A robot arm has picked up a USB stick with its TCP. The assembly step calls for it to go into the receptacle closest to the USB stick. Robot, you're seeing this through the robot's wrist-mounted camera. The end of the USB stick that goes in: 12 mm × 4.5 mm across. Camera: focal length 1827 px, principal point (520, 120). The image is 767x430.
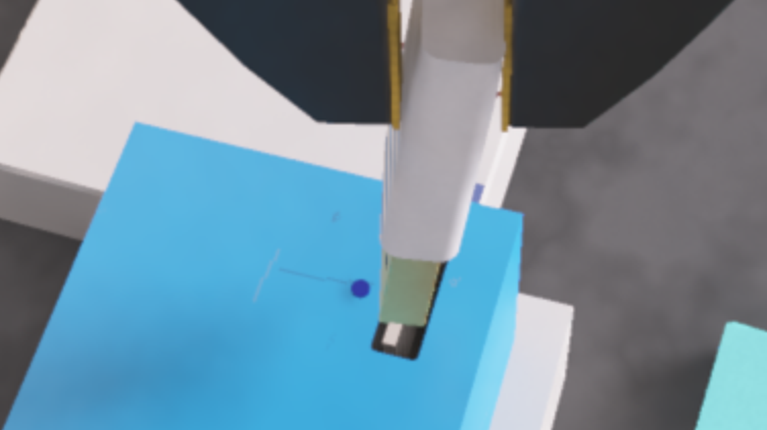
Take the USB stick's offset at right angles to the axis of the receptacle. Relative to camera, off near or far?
Near
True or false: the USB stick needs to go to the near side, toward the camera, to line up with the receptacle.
False
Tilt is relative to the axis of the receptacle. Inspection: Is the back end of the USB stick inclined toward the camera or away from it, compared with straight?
The back end is inclined 10° away from the camera.
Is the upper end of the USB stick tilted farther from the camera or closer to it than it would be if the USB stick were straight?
farther
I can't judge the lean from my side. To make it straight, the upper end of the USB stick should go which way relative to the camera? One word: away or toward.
toward
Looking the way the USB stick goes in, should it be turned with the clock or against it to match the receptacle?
With it
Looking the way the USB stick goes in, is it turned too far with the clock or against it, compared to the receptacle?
Against it
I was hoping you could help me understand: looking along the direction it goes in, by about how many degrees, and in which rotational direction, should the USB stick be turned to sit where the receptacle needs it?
14° clockwise
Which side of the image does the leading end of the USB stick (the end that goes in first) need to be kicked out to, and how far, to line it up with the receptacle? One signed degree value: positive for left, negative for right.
-10°
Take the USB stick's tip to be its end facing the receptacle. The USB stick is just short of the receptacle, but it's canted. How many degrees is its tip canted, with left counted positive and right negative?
+10°
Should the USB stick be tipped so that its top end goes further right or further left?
left
